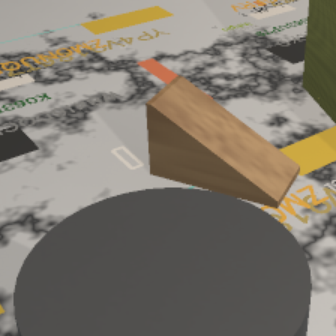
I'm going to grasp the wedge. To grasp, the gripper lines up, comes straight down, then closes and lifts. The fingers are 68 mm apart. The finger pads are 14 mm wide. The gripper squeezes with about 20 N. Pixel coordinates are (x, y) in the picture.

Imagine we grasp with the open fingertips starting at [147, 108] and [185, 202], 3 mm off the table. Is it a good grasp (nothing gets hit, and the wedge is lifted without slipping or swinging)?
No
